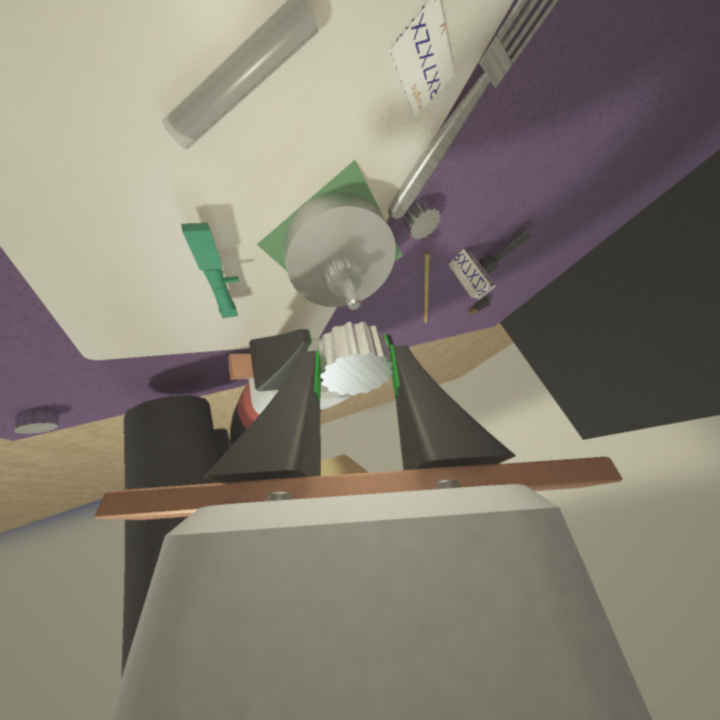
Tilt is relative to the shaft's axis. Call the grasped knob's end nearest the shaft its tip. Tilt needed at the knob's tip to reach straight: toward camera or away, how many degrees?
Toward, 6°

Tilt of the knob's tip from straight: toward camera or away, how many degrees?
Away, 6°

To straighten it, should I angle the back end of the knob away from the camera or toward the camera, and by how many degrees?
Away from the camera, 6 degrees

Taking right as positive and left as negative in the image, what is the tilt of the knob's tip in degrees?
6°

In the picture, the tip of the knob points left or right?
right

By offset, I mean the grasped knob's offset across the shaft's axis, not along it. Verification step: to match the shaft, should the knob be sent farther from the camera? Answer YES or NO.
YES

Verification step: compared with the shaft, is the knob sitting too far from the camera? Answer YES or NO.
NO

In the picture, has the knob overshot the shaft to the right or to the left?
It has overshot to the left.
